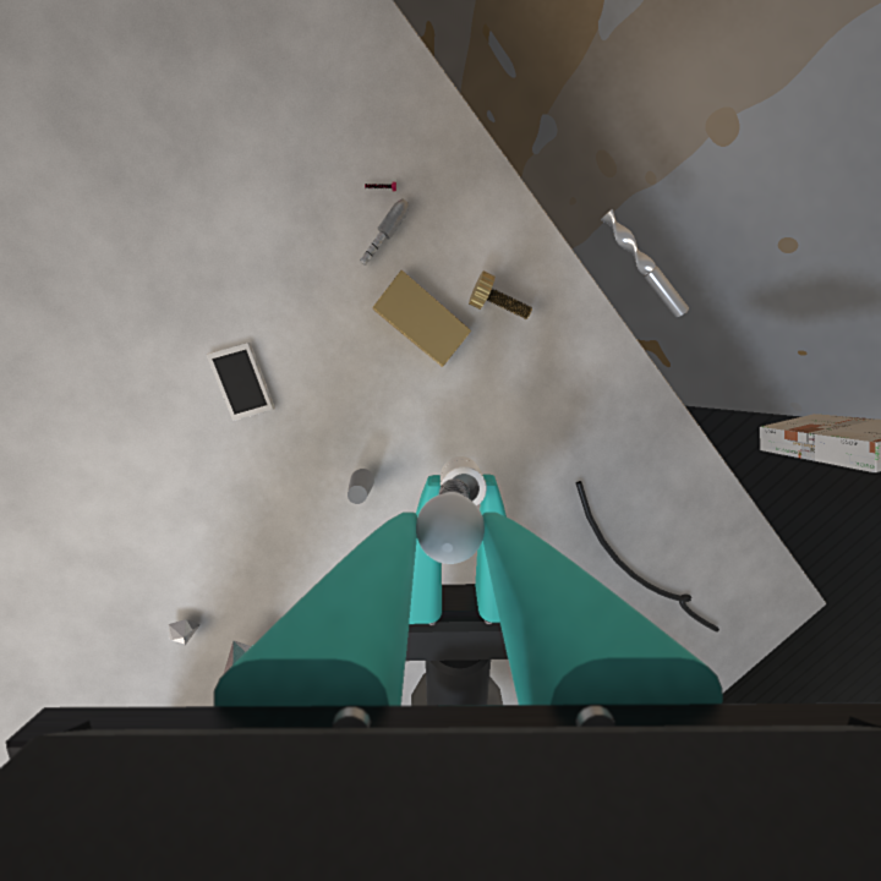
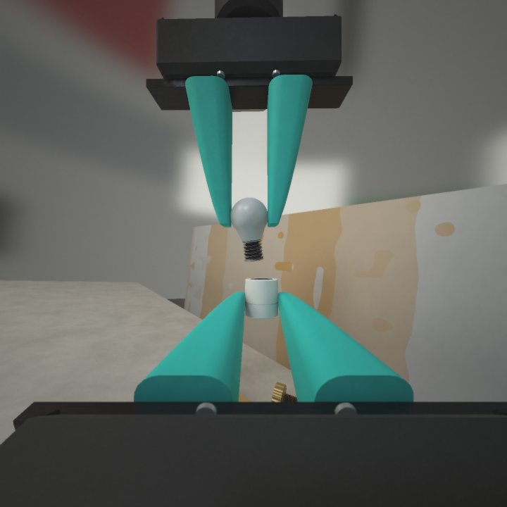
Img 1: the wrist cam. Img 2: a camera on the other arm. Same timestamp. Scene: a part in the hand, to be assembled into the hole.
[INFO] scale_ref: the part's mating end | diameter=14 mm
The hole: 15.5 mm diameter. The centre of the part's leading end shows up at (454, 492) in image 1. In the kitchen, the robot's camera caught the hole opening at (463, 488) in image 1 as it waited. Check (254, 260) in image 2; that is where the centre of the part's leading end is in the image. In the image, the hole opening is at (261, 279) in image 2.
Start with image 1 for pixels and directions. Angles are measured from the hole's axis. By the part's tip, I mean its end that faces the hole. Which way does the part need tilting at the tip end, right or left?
Left
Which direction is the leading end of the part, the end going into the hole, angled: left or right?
right
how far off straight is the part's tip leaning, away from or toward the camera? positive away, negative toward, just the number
-7.1°
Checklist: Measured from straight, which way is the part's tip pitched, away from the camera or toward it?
The tip is pitched 7.1° toward the camera.
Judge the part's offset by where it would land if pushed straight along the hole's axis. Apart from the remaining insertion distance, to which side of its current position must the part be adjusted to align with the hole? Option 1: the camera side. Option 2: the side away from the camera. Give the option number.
2
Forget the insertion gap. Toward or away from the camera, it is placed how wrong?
Too much toward the camera
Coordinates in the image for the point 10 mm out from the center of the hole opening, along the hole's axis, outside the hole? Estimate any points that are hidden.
(465, 495)
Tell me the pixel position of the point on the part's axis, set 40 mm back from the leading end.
(448, 543)
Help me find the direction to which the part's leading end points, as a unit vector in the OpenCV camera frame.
[0.09, -0.31, 0.95]
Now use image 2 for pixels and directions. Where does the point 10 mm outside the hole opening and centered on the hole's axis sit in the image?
(261, 264)
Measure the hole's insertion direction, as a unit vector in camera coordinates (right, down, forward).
[0.00, 1.00, -0.04]
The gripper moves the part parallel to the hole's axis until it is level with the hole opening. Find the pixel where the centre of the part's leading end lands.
(254, 278)
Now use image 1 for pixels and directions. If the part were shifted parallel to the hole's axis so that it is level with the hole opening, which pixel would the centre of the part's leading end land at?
(453, 483)
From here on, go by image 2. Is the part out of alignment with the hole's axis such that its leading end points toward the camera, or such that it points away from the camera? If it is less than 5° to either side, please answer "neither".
Away
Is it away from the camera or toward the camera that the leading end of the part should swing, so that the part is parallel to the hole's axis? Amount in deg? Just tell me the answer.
Toward, 8.5°
